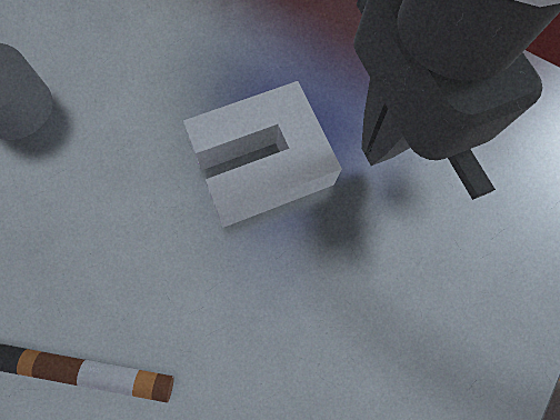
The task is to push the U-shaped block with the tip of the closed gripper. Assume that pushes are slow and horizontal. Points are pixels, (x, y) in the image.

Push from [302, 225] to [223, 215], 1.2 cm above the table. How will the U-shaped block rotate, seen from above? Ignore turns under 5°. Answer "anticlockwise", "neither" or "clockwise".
clockwise
